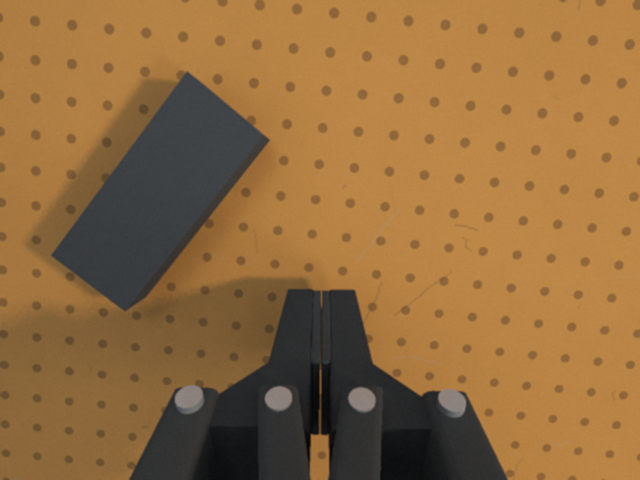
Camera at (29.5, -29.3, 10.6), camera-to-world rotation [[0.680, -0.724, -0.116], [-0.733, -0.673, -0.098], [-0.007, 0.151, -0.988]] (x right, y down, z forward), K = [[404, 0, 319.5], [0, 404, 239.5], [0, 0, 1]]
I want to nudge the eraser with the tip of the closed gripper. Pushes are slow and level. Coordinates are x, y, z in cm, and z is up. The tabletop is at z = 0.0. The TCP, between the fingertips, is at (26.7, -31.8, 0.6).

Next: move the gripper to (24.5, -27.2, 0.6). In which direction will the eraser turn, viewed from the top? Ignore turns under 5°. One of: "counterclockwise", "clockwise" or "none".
clockwise
